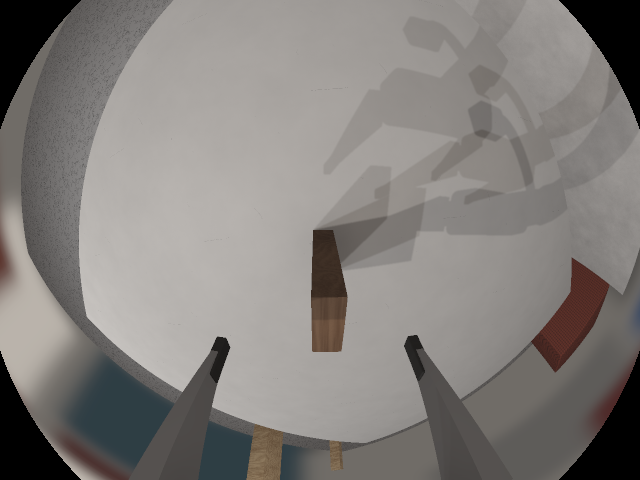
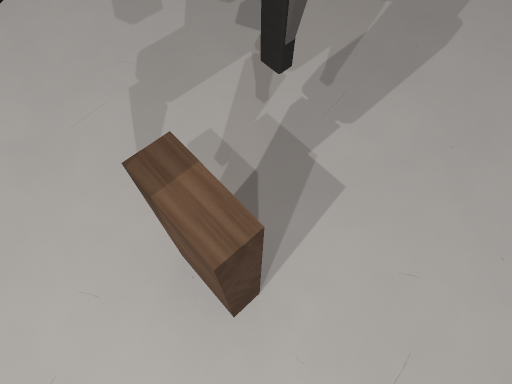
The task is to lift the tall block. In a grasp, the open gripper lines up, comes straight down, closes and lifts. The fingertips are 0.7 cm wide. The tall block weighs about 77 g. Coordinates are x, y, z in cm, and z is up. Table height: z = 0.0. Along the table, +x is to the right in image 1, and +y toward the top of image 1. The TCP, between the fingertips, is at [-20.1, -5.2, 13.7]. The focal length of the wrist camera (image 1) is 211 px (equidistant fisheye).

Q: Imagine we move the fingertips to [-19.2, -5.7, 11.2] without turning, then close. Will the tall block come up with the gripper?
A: Yes
